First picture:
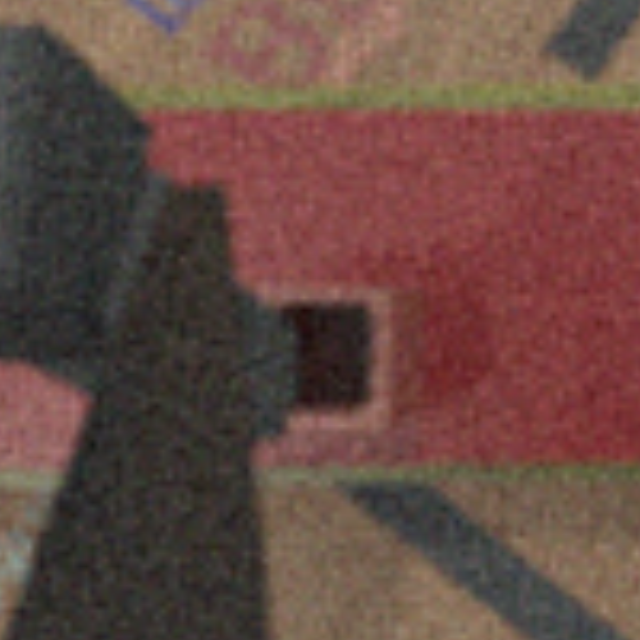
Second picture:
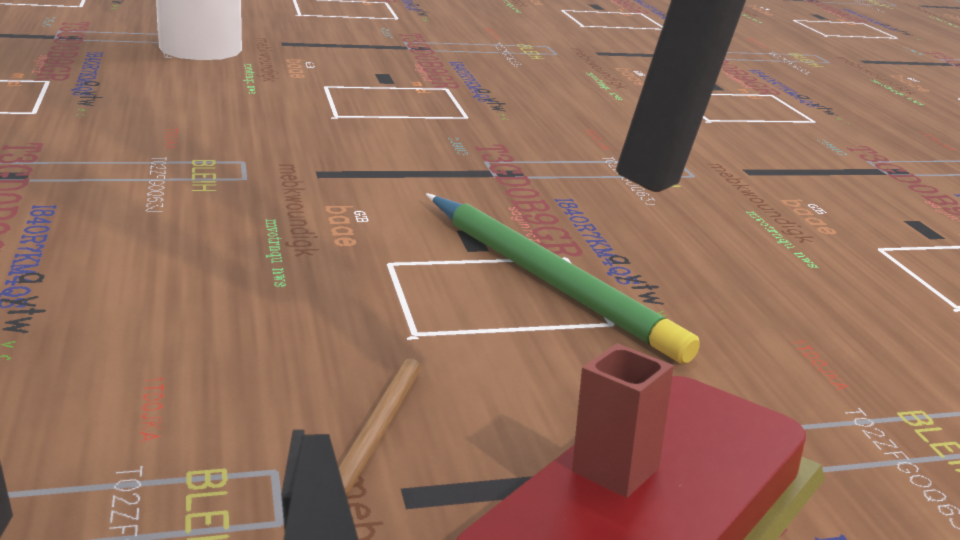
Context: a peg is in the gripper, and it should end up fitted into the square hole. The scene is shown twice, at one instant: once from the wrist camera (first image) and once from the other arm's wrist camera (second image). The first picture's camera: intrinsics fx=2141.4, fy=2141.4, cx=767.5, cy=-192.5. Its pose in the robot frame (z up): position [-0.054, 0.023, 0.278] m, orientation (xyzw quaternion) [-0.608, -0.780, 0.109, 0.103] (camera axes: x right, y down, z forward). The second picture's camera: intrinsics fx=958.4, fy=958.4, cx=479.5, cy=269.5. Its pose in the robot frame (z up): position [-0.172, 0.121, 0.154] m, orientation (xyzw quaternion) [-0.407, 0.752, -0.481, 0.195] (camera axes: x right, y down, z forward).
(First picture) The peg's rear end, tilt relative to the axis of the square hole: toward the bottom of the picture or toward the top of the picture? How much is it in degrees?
up, 11°

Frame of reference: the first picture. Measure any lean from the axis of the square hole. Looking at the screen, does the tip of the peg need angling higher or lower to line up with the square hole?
Higher

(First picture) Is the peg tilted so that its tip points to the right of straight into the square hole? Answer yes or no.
yes

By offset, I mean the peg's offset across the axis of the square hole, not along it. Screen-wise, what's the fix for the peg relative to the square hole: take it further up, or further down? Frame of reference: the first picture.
Take it further up on the screen.
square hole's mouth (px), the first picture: (319, 357)
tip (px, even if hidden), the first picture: (232, 381)
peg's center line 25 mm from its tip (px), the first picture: (149, 326)
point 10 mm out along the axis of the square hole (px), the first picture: (302, 360)
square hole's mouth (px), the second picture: (628, 366)
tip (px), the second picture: (646, 178)
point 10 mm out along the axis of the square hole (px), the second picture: (632, 326)
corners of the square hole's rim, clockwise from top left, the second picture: (590, 367), (619, 347), (665, 365), (638, 386)
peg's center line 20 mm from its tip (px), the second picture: (678, 85)
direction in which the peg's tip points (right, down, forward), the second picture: [-0.23, 0.84, 0.48]
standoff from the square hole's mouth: 43.7 mm
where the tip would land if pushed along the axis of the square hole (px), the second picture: (624, 365)
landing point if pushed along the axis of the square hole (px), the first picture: (321, 365)

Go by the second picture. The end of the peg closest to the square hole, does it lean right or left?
It leans left.

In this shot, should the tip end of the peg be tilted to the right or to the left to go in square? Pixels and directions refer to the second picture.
It should be tilted to the right.
